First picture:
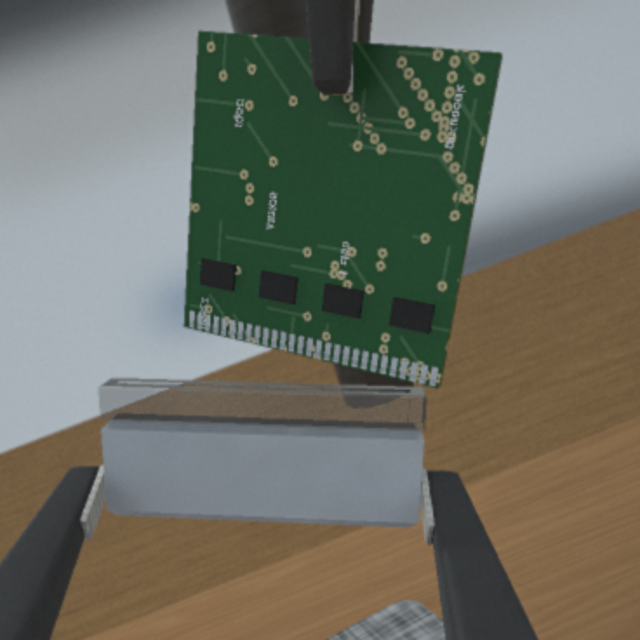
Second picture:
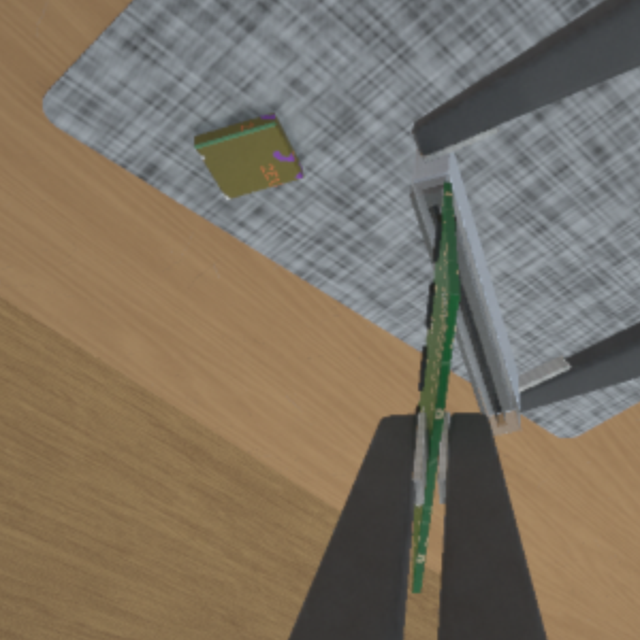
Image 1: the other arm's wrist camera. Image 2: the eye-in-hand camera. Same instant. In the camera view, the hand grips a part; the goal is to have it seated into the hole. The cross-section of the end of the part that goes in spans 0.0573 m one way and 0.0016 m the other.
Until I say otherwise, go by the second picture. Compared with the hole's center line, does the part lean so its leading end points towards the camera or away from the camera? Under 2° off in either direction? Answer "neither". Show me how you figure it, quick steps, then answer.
If it were straight, the part would be seen about 31° from end-on
It's seen about 24° from end-on
Its tail end leans 31 - 24 = 7° towards the camera, so its leading end points away from the camera
So: Away

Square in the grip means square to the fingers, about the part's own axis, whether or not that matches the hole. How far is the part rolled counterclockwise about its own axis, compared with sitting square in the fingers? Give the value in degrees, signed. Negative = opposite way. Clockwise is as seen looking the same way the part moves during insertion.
-10

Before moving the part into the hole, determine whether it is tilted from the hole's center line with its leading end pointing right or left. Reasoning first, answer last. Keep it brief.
Leading end at (432, 313)
50 mm back along its center line: (433, 437)
If it were straight, that would be at (421, 465)
The difference has a component of 11.5 px right
At about 5.97 px/mm, that's 11.5 / 5.97 = 1.9 mm
Its tail end leans asin(1.9 / 50) = 2° that way, so its leading end points left
So: Left

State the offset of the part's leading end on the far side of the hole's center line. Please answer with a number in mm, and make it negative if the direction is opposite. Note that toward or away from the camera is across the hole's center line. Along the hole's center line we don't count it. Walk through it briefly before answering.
The second picture: leading end at (432, 313), hole at (470, 324)
The first picture: leading end at (304, 355), hole at (262, 386)
Let g be the gap along the axis, d the offset away from the second picture's camera, and s the offset to the right in the second picture
s ≈ -8.1 mm
In the second picture it looks -2.1 mm out along the axis: 0.52 g + 0.85 d + 0.03 s = -2.1
In the first picture it looks 6.3 mm out along the axis: 0.97 g + 0.1 d - 0.21 s = 6.3
Solving: g = 5.3 mm, d = -5.4 mm
So: -5.4

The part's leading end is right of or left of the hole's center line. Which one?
Left

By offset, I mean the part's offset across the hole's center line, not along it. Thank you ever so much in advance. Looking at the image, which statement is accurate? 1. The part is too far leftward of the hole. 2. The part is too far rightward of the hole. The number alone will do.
1

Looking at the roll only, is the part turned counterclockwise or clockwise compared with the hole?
Clockwise

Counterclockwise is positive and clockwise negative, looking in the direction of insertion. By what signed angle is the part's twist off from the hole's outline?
-22°
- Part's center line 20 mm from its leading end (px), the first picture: (315, 254)
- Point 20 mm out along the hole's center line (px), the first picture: (262, 282)
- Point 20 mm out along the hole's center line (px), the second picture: (469, 375)
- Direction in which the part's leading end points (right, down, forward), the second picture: [-0.05, -0.49, 0.87]
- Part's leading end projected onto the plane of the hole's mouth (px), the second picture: (433, 301)
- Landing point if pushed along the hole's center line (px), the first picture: (303, 380)
